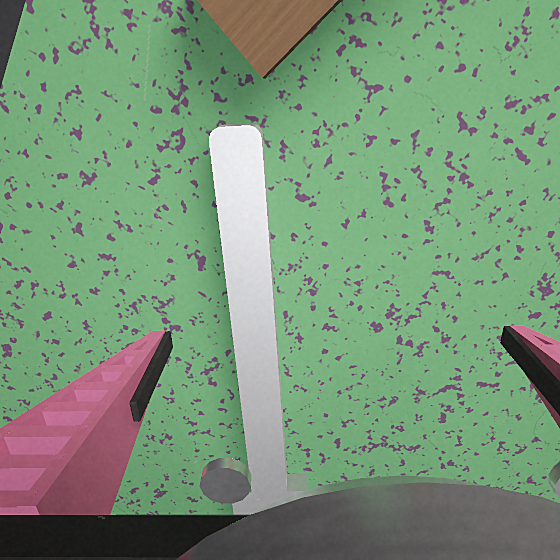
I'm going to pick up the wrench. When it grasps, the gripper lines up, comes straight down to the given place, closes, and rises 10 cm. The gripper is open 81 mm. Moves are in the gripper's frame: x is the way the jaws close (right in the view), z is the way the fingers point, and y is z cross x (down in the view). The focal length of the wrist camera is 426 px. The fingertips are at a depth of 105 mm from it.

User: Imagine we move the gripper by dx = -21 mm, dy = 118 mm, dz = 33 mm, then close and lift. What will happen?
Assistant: It's held firmly, and lifts cleanly.
